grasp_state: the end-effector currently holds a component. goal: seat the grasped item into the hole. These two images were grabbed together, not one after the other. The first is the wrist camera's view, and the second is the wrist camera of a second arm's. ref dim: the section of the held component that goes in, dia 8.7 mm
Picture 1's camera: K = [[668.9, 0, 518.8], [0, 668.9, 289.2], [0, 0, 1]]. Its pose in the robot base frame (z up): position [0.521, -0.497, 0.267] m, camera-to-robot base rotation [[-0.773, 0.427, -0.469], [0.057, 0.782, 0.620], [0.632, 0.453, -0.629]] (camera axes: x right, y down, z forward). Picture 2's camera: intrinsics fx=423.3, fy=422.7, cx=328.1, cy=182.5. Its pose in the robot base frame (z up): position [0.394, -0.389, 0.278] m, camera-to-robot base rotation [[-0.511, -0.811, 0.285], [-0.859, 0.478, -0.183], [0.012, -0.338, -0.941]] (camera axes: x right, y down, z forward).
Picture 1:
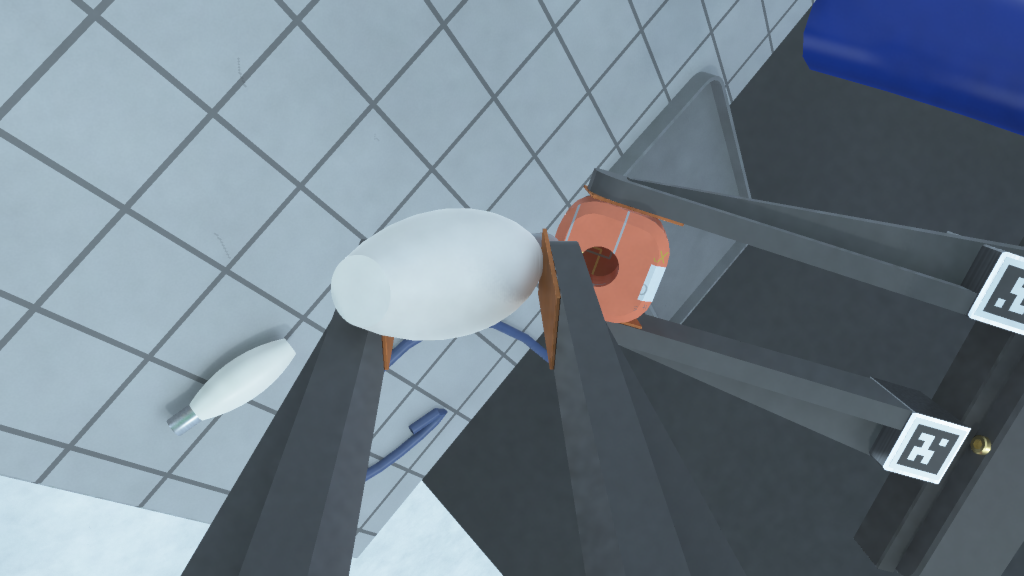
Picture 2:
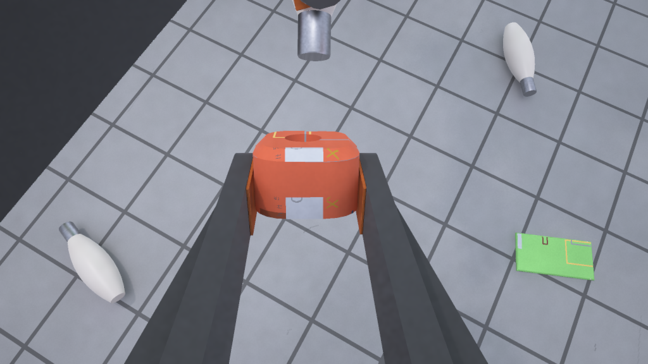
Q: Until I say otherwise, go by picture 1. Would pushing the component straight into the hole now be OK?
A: No. Tilt the component's tail end 15 degrees to the right and 6 degrees toward the bottom of the picture, pivoting on its tip. Move the component 0.010 m to the right and 0.006 m toward the bottom of the picture. Then slide it straight in.
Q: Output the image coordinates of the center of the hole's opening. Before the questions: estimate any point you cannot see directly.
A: (598, 266)
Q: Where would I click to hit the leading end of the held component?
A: (543, 254)
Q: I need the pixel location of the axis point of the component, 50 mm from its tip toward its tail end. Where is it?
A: (395, 284)
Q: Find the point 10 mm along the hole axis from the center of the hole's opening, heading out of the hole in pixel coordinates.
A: (595, 277)
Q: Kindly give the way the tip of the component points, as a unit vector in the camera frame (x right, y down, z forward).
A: [0.41, -0.12, 0.90]
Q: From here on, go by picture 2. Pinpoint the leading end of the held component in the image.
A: (313, 57)
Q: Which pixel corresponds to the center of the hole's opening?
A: (303, 137)
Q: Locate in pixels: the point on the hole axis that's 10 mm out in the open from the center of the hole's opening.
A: (302, 97)
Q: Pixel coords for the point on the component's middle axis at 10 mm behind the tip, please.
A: (314, 18)
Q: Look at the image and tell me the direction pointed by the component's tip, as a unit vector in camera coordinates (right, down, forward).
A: [-0.02, 1.00, 0.03]
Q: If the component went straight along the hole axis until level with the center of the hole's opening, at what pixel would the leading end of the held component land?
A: (313, 129)
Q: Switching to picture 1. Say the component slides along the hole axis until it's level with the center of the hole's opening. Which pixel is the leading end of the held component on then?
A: (554, 237)
